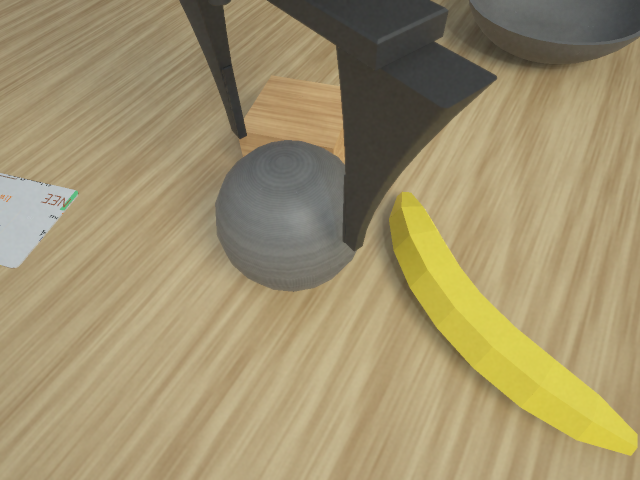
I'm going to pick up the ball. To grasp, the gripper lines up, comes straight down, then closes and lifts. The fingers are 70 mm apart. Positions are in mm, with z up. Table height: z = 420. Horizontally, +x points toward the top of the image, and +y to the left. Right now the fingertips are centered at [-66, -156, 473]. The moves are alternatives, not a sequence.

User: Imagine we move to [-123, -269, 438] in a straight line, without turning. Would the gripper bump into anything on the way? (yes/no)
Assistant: yes

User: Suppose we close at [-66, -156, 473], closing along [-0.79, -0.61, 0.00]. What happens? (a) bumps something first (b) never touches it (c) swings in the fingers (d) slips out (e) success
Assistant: d

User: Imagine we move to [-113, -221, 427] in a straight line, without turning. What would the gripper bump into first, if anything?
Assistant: The ball

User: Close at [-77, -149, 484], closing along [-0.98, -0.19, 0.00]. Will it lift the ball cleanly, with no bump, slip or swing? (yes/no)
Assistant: no

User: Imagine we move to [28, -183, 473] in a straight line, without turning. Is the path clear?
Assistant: Yes

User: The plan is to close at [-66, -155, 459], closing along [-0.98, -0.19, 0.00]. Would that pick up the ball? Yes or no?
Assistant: Yes

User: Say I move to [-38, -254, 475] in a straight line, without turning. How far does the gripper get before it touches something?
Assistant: All the way

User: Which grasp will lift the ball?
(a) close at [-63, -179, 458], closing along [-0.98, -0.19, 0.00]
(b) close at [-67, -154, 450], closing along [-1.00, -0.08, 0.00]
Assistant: (b)

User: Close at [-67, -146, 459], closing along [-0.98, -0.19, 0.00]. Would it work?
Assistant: Yes.

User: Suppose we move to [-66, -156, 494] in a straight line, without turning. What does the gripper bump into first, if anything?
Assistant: Nothing
